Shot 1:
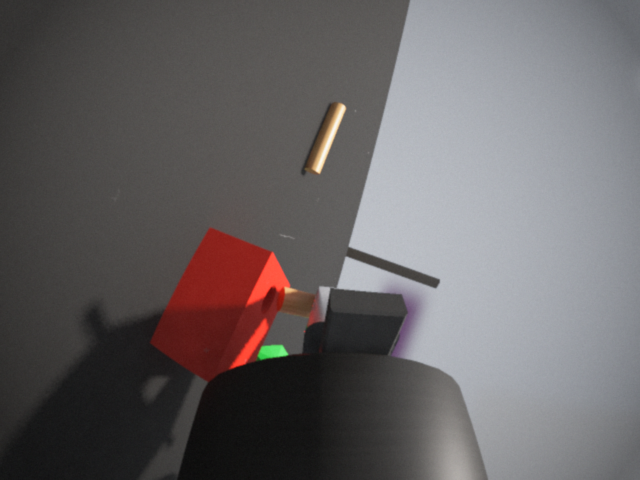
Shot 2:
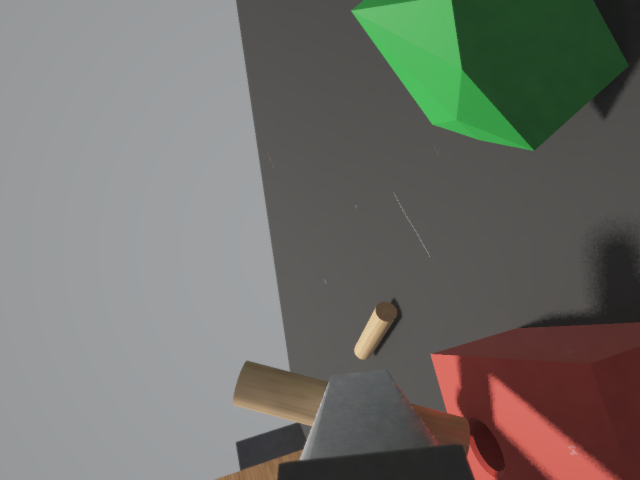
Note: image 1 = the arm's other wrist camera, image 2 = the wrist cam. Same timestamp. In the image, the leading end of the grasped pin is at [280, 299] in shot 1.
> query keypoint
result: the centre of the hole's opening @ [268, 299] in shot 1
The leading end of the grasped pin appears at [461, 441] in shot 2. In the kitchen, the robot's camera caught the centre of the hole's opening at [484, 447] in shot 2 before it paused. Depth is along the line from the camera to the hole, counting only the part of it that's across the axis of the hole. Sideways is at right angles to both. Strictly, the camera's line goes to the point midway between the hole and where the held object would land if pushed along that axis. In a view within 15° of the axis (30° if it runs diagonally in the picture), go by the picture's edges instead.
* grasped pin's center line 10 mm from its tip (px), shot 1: [304, 304]
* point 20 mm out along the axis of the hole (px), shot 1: [318, 320]
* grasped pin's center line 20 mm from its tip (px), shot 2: [370, 416]
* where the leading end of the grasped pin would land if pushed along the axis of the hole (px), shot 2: [475, 435]
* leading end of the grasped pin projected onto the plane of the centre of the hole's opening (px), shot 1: [272, 295]
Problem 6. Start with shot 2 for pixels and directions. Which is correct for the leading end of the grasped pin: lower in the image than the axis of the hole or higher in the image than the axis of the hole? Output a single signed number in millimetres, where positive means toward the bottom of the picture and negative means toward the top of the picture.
-2.5
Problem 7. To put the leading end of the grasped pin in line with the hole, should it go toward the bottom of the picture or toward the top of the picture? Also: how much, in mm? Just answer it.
2.5 mm down
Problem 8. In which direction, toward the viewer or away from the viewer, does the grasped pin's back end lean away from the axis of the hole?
away
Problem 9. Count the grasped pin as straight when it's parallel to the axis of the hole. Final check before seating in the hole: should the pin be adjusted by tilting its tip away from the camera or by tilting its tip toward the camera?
It should be adjusted by tilting its tip 3° away from the camera.
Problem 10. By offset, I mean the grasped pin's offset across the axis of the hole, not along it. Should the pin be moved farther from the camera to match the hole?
No
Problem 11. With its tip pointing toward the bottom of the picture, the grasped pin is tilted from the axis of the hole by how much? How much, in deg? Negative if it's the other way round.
+31
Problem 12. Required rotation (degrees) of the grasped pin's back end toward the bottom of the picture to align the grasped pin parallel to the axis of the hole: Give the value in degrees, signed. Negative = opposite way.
+31
